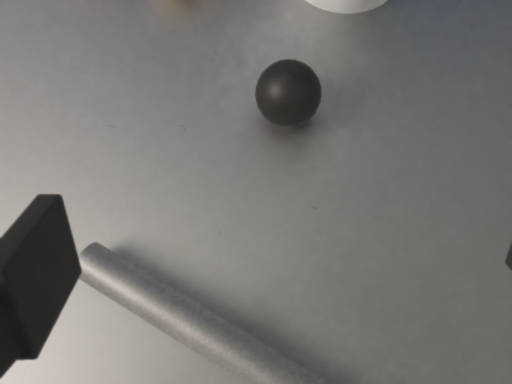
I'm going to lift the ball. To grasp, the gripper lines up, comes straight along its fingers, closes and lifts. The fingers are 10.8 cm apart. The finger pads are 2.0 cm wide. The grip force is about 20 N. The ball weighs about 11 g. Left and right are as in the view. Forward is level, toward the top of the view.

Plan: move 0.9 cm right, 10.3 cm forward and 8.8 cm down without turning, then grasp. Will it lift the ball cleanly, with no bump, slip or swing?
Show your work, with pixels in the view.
Open fingertips: [187, 86] and [396, 82]
Their height above the table: 1.3 cm
Way in: clear.
The fingers overlap it by 2.5 cm from their tips.
Width at the pads: 3.2 cm
Once gripped, the pads press on it head-on.
Weight: about 11 g
Center of mass: [288, 93]
The pads can hold that.
Answer: Yes.

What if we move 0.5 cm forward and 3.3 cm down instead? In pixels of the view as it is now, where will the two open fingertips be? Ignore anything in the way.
[117, 246] and [454, 239]

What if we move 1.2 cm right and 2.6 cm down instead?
[146, 257] and [506, 249]
